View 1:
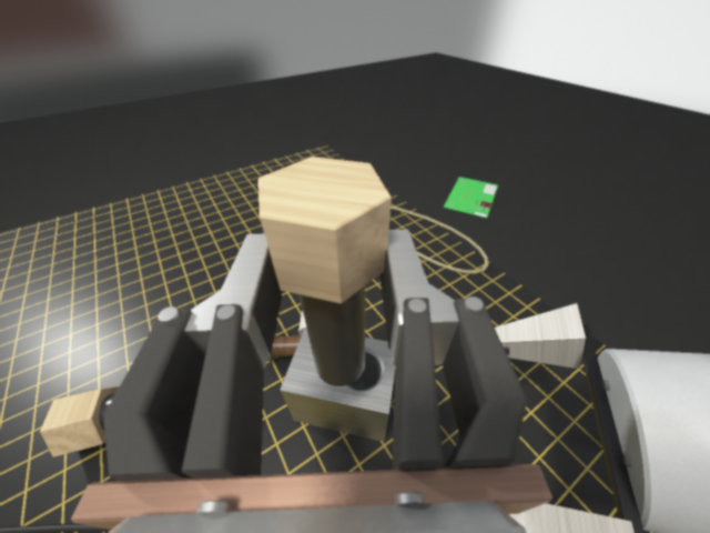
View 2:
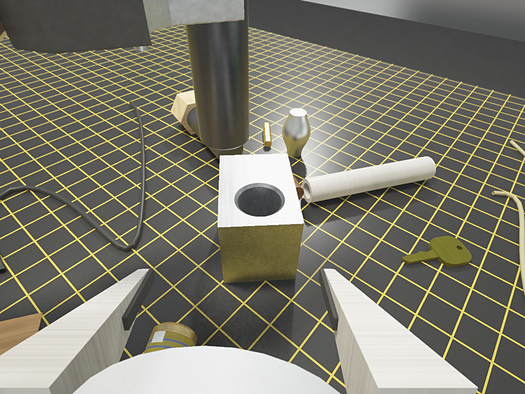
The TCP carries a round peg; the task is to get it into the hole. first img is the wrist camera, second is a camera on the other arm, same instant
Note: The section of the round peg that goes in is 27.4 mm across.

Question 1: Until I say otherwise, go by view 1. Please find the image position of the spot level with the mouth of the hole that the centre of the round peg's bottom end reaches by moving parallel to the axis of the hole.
(343, 393)

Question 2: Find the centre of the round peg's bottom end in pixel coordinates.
(340, 363)

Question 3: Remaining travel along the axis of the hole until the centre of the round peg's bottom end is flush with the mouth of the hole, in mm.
40.0 mm

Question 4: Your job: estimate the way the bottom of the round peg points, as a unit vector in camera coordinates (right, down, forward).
[0.01, 0.71, 0.70]

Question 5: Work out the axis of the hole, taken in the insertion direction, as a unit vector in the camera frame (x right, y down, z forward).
[0.01, 0.71, 0.70]

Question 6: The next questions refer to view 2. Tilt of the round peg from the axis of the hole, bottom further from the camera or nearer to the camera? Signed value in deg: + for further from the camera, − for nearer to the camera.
0

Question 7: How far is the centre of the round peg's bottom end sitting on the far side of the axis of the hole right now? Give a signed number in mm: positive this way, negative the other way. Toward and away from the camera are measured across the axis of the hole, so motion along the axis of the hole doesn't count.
+7.3

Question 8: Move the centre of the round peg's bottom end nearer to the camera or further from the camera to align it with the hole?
Nearer

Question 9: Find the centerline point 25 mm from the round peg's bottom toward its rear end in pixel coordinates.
(222, 95)

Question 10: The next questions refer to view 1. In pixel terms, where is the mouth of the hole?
(361, 368)

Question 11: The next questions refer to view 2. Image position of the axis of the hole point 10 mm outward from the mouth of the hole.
(259, 186)

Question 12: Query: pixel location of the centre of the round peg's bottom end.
(224, 138)

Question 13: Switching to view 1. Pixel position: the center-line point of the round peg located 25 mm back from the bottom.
(337, 338)

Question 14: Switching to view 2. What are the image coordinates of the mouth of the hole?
(259, 198)

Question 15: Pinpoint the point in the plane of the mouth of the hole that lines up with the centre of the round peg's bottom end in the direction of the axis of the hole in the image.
(228, 192)

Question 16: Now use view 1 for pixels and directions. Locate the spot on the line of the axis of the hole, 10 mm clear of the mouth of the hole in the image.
(361, 361)
